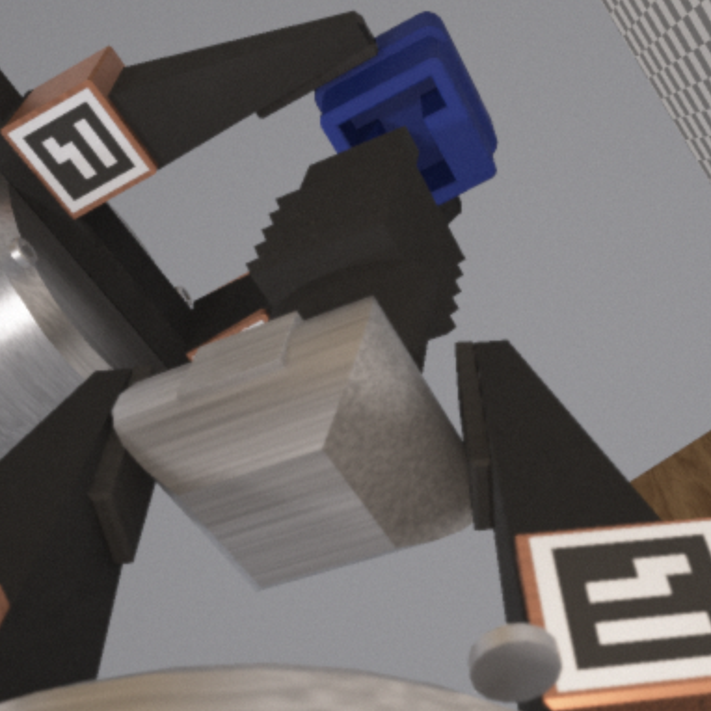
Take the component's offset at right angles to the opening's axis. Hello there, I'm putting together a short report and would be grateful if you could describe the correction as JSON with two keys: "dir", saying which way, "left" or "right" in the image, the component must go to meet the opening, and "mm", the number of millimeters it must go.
{"dir": "right", "mm": 4.6}

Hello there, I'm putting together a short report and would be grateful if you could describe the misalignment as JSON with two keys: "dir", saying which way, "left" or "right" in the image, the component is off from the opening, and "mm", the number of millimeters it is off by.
{"dir": "left", "mm": 4.6}

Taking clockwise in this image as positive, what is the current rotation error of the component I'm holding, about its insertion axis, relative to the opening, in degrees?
+2°

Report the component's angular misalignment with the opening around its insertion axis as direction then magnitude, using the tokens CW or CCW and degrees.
CW 2

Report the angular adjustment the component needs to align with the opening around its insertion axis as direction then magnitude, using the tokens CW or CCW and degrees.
CCW 2

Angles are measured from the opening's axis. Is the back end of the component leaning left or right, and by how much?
Left, 8°

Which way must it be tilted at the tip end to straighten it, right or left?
left

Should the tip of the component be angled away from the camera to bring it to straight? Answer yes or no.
yes

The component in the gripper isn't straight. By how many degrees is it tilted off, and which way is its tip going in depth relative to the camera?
5°, tip toward the camera

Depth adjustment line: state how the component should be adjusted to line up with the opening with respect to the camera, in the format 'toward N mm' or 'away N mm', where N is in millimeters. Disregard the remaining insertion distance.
toward 0.9 mm
